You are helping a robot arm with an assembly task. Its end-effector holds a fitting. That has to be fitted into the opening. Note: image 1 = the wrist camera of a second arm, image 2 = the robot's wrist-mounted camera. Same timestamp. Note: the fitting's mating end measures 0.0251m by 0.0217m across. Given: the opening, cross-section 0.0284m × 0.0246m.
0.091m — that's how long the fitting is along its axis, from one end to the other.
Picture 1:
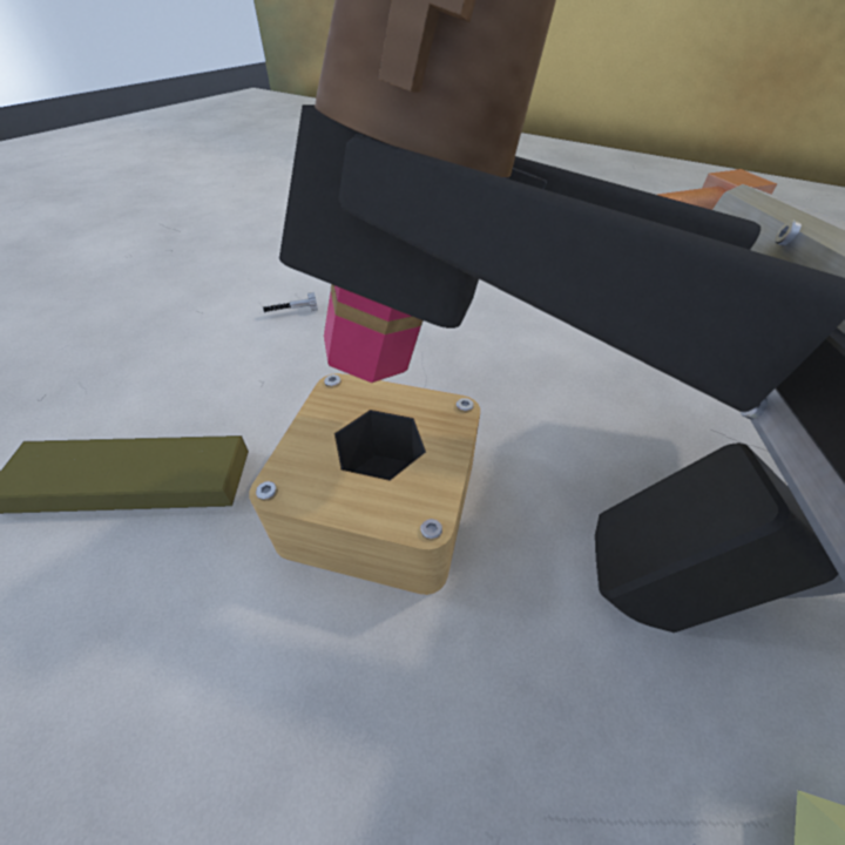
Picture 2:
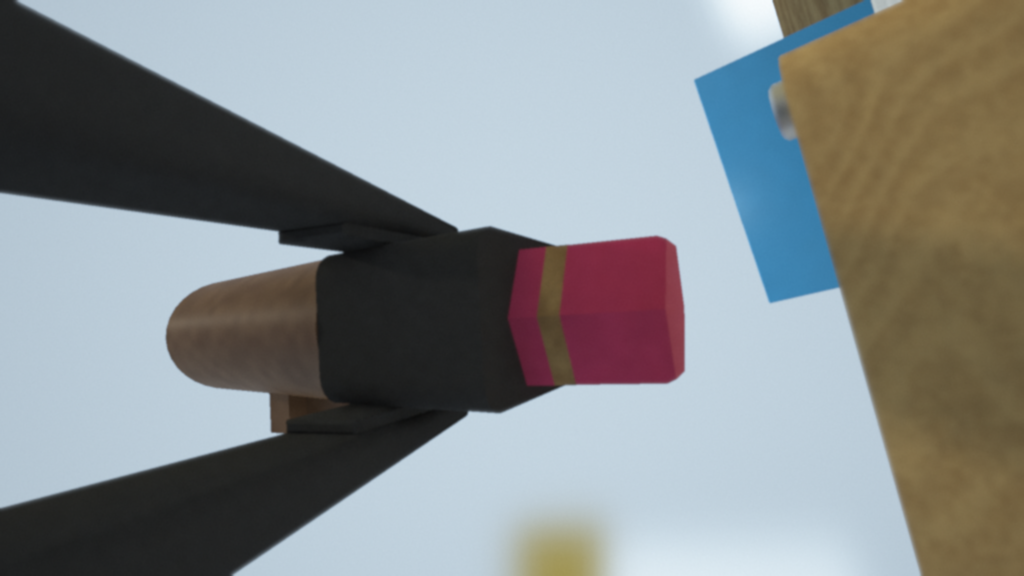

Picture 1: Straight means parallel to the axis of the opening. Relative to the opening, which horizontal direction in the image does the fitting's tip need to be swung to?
Right
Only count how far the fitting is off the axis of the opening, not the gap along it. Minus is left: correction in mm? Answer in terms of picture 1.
1.6 mm
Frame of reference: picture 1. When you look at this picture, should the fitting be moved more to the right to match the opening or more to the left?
right
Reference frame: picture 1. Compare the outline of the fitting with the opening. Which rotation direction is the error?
Clockwise
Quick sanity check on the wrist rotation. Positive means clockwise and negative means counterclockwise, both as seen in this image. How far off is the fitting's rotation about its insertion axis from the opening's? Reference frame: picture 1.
2°
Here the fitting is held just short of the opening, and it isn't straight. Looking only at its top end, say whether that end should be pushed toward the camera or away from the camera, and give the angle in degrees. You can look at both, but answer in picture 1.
Toward the camera, 4°
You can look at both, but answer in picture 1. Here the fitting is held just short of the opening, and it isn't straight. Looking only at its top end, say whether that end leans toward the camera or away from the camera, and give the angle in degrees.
Away from the camera, 4°
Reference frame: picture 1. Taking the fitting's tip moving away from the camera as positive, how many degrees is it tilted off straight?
-4°
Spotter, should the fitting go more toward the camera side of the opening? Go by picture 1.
Yes
